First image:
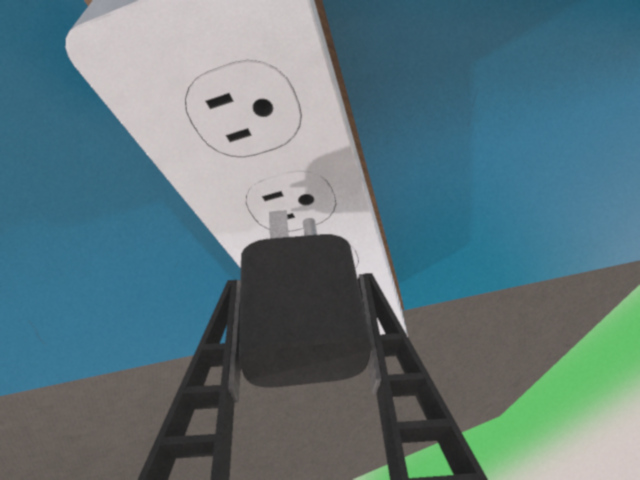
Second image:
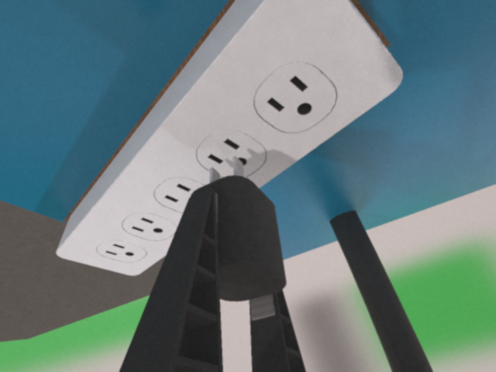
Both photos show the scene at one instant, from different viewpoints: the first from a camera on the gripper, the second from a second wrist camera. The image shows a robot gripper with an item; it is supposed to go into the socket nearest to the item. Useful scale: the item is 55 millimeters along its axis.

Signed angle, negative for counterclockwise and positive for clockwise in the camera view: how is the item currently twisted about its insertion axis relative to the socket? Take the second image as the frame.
17°

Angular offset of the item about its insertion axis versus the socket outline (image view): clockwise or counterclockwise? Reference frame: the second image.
clockwise

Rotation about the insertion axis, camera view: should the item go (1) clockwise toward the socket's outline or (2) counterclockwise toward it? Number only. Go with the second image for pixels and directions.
2
